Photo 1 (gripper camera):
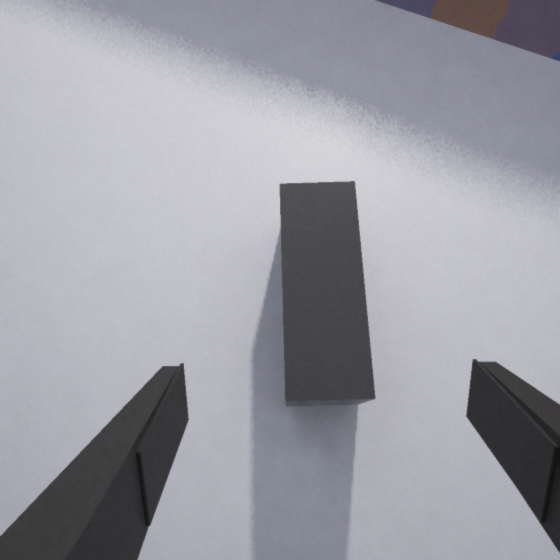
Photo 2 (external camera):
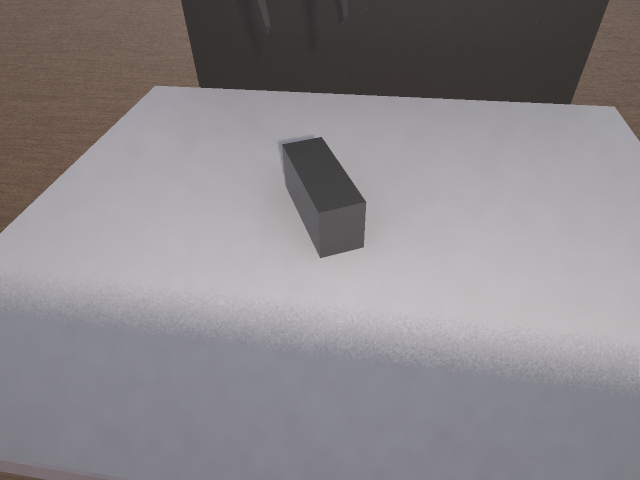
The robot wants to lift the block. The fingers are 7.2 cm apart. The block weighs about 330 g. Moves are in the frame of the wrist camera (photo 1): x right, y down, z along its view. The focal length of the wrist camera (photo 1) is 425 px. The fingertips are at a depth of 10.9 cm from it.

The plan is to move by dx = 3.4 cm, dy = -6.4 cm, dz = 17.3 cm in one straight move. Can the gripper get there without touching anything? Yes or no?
No

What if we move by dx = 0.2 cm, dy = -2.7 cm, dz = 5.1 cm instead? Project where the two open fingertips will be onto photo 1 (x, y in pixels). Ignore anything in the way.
[221, 283] and [414, 280]

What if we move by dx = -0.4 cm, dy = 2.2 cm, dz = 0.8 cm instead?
[176, 465] and [440, 462]

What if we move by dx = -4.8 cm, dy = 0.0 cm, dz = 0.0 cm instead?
[1, 391] and [281, 388]

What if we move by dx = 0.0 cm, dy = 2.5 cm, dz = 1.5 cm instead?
[197, 463] and [445, 460]

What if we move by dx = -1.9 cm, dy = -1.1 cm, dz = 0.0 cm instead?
[111, 348] and [392, 343]

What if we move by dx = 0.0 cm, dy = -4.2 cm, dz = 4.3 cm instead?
[213, 243] and [415, 239]
